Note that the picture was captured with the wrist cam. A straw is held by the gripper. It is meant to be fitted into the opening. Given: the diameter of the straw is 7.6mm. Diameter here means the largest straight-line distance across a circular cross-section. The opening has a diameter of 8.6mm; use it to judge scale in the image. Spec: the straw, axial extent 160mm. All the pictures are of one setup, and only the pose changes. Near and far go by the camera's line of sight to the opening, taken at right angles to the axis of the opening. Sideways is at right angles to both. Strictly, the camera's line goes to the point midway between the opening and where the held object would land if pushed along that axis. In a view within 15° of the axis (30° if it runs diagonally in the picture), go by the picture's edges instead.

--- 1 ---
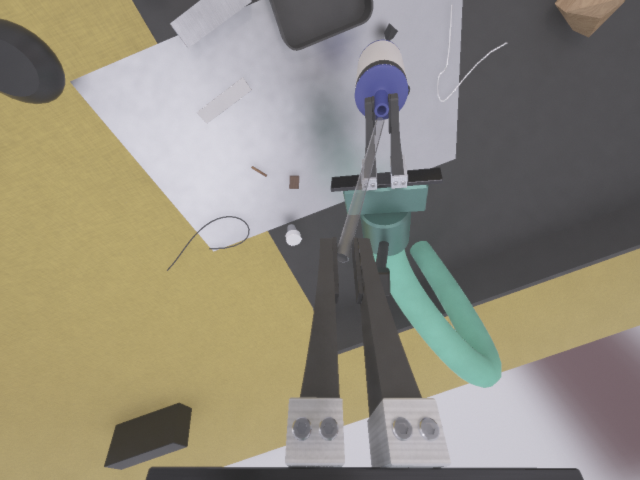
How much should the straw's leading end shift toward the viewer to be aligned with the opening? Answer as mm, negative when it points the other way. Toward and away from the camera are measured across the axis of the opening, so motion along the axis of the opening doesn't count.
6

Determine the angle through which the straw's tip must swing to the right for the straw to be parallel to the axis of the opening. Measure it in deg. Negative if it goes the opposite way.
-8.2

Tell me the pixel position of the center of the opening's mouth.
(381, 110)

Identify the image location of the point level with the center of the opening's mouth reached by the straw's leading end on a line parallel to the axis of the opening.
(380, 116)

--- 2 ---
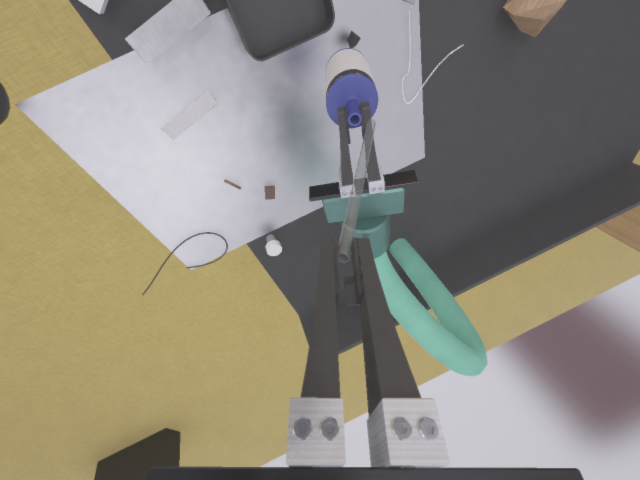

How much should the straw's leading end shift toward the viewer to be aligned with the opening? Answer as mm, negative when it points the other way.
7

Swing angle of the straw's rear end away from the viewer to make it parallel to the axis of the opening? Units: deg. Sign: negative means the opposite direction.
4.0

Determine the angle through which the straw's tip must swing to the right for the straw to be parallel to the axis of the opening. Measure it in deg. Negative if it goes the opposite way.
-11.9

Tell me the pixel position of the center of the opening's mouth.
(354, 119)

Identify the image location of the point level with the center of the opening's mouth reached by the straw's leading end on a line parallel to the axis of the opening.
(371, 121)

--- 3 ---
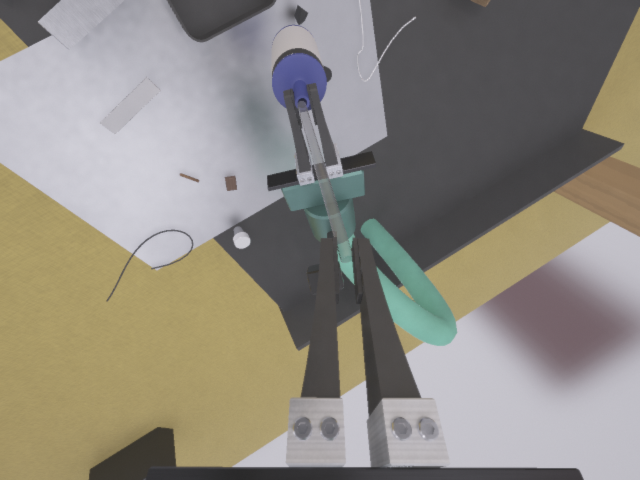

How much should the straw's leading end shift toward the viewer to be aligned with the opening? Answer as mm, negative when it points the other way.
1

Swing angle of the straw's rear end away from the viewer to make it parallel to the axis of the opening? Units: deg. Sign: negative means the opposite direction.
-3.3

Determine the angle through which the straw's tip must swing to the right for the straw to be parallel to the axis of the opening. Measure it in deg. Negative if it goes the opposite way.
4.5

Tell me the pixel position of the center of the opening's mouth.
(302, 103)

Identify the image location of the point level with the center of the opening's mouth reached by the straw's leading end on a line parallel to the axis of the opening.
(301, 104)

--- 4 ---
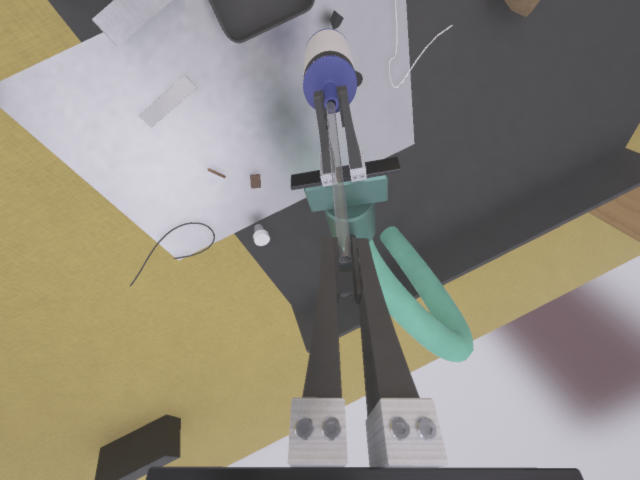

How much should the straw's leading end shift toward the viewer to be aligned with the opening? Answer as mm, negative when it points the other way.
1

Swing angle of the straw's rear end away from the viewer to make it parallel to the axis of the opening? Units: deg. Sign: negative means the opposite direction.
-3.1

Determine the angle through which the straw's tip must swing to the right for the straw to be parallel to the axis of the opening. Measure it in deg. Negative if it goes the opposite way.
0.7

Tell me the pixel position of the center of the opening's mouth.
(331, 104)

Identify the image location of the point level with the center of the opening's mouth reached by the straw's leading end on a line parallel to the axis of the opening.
(330, 105)

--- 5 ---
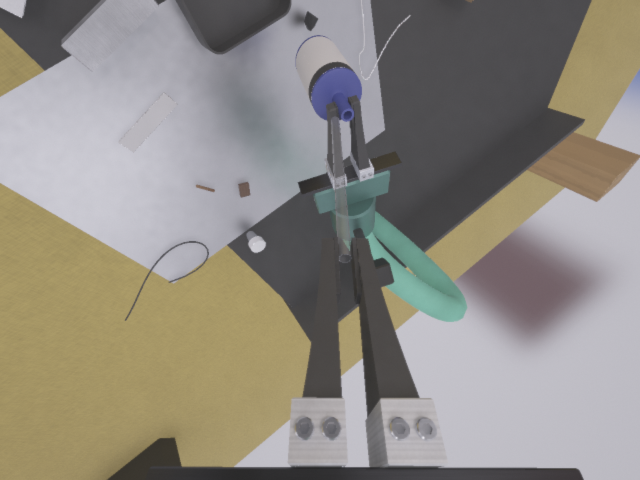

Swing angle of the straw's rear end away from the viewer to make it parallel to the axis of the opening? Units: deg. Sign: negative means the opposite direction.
11.7

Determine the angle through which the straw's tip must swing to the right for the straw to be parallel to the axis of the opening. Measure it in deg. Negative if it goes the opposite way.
-9.7

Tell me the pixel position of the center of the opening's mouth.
(347, 115)

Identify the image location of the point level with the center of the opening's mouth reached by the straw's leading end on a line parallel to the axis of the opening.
(334, 119)

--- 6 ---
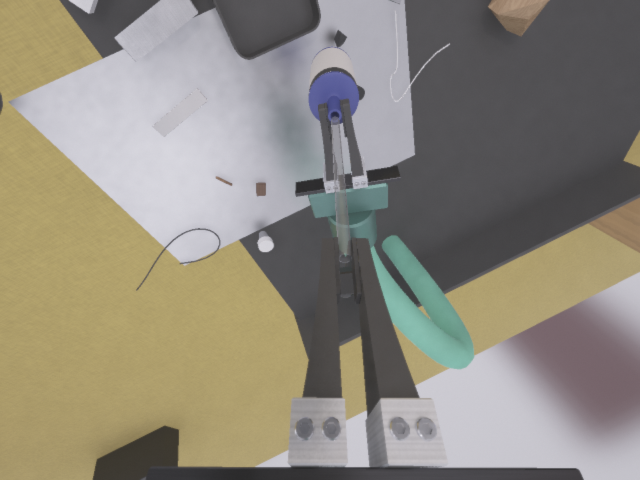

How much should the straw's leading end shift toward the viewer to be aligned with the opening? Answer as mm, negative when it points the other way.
0

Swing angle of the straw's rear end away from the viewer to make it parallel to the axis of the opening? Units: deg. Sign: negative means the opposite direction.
0.0

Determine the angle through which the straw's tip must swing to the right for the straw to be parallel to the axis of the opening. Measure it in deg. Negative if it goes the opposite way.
0.0

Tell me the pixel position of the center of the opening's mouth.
(334, 115)

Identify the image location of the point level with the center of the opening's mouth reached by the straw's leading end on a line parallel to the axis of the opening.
(334, 115)

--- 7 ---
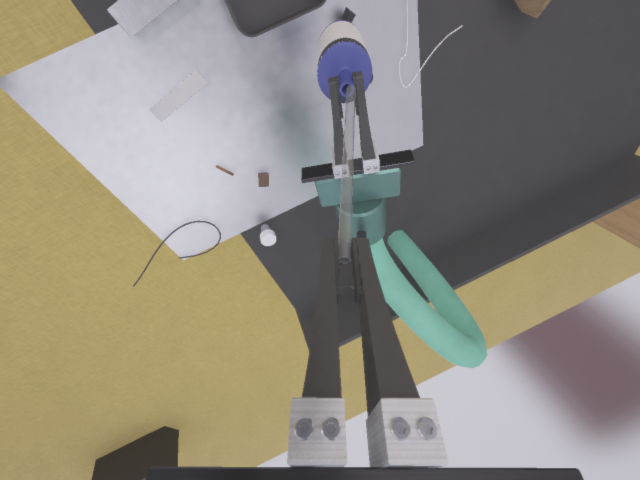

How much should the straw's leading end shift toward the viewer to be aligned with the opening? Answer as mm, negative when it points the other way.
-2

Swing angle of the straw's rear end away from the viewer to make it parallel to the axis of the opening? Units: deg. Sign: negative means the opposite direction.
-9.4

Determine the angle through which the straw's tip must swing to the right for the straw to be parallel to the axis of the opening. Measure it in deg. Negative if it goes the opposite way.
-7.0

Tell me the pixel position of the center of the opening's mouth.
(346, 89)

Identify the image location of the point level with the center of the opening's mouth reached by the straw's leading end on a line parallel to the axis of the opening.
(350, 86)

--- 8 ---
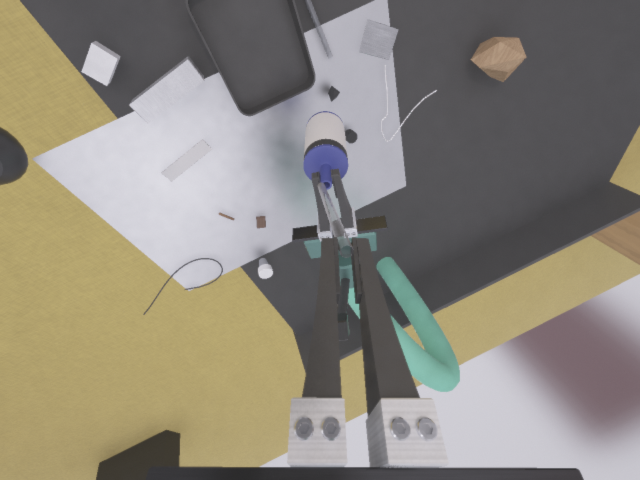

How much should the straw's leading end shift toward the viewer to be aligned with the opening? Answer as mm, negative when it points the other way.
-2

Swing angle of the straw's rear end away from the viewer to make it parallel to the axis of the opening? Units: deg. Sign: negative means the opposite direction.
25.1

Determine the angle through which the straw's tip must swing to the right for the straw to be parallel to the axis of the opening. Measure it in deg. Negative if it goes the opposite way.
5.2

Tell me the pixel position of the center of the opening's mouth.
(326, 185)

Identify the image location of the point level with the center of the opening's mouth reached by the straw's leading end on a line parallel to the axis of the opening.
(321, 183)
